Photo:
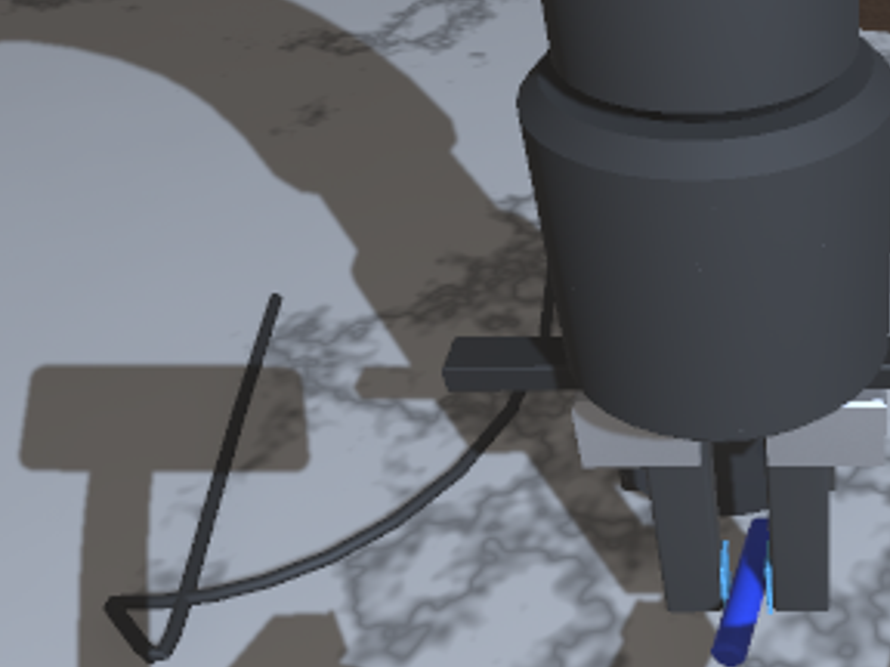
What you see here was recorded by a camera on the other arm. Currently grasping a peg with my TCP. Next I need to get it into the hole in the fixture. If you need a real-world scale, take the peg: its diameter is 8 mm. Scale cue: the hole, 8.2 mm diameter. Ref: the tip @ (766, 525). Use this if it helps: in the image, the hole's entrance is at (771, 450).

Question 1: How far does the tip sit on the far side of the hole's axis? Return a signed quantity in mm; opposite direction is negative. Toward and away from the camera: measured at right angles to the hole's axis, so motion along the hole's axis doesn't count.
+2.9

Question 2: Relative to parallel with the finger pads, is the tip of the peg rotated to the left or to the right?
Right

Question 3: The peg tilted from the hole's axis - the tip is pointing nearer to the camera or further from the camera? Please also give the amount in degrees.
1° nearer

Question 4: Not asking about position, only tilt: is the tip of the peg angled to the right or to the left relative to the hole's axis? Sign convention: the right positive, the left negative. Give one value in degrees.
+8

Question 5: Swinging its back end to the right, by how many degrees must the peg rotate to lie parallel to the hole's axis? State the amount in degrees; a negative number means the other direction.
+8

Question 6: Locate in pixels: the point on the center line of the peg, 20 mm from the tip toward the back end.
(748, 587)

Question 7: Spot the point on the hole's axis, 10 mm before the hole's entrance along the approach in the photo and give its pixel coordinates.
(769, 477)

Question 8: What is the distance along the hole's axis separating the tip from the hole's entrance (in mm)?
23.7

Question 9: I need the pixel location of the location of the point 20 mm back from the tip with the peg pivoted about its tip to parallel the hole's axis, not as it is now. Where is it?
(760, 587)

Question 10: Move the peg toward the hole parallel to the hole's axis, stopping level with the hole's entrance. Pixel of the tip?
(772, 459)
